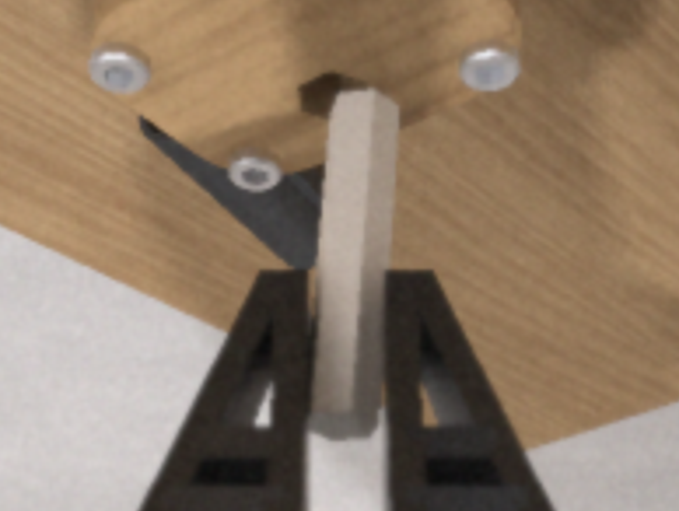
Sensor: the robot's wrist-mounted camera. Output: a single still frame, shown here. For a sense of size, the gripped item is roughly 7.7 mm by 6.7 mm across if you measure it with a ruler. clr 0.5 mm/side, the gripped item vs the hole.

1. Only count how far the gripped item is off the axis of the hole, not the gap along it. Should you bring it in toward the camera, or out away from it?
Out away from it
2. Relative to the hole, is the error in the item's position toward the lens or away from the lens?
Toward the lens
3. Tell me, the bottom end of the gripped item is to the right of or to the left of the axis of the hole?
Right
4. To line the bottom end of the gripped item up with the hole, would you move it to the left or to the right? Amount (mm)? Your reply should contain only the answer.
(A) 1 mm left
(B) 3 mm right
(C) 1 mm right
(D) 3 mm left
D
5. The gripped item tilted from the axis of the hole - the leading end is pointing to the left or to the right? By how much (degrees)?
3.4° right
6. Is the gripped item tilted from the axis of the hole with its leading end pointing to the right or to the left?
Right
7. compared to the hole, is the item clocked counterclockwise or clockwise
clockwise
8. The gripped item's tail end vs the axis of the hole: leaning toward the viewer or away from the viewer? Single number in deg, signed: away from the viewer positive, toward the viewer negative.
1.3
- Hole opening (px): (335, 99)
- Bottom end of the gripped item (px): (364, 110)
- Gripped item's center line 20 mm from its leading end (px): (352, 272)
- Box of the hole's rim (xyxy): [298, 74, 371, 123]
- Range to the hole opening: 14.8 cm
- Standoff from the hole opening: 3 mm
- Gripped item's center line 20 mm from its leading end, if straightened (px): (364, 270)
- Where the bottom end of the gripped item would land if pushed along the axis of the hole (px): (364, 88)
